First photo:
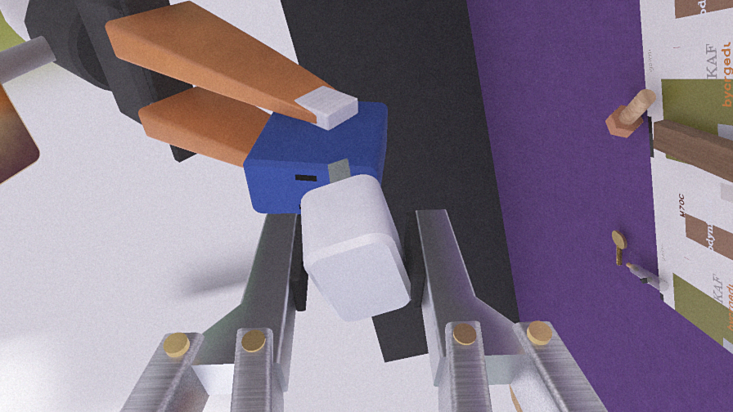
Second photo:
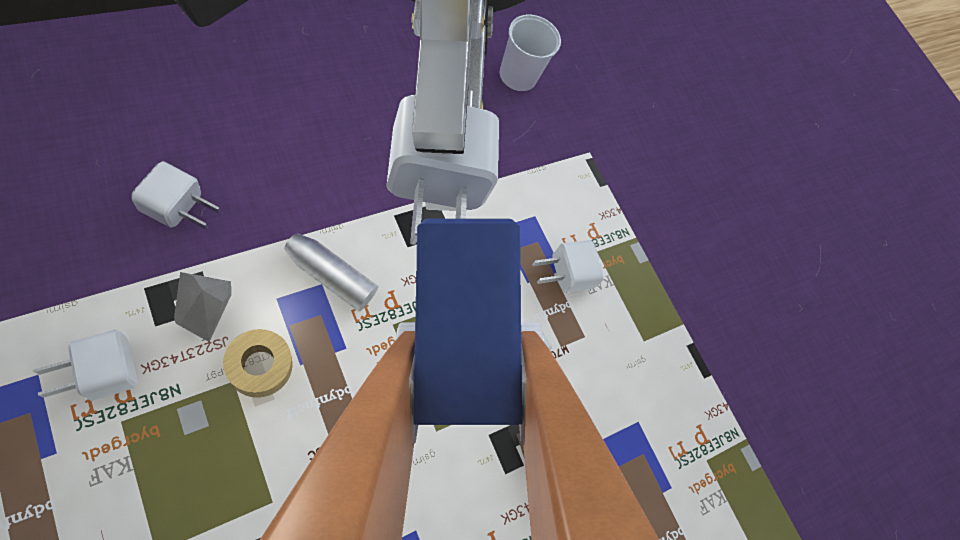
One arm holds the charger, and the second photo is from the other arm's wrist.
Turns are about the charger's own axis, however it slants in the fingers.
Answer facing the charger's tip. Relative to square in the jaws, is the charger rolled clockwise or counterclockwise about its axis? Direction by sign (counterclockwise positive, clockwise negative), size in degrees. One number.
-17
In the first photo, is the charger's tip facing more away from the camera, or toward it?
away
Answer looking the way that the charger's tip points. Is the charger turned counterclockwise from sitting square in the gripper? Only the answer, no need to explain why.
yes
